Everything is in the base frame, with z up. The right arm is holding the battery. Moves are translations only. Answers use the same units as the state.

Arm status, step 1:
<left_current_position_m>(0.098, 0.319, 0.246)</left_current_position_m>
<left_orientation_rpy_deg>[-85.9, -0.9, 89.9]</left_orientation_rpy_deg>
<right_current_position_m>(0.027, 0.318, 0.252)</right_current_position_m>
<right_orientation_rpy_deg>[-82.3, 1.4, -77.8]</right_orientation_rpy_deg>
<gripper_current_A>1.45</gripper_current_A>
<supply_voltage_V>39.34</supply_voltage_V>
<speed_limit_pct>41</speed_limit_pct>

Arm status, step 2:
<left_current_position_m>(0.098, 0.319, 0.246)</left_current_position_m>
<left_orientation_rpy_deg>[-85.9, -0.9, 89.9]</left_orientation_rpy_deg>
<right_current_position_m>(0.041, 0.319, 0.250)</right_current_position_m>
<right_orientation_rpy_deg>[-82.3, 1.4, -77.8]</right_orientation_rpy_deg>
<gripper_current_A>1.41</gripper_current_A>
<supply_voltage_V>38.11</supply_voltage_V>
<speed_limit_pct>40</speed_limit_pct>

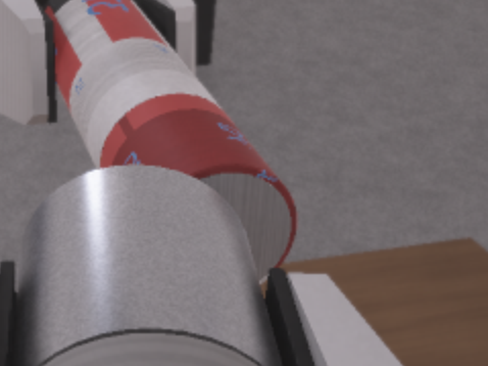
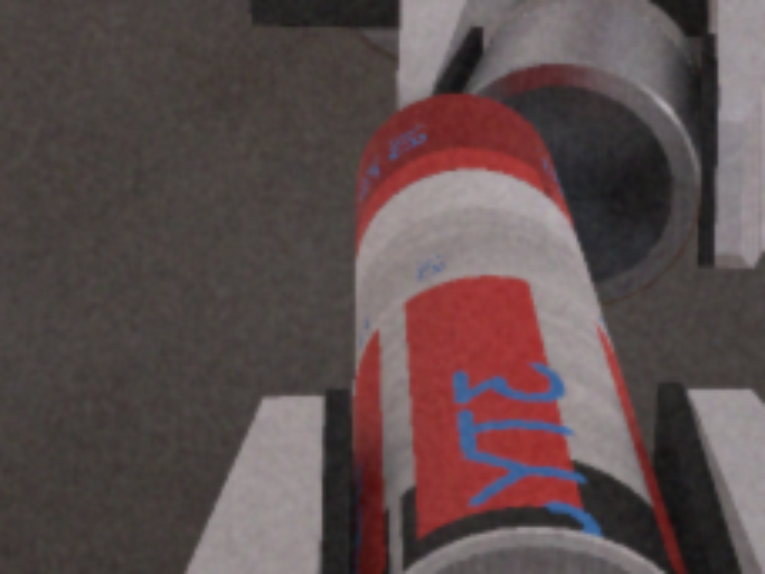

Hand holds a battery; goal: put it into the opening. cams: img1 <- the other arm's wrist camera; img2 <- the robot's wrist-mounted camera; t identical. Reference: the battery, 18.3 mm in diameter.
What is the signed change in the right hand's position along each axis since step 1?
(0.014, 0.001, -0.002)

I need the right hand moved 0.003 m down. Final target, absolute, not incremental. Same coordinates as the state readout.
(0.041, 0.319, 0.247)
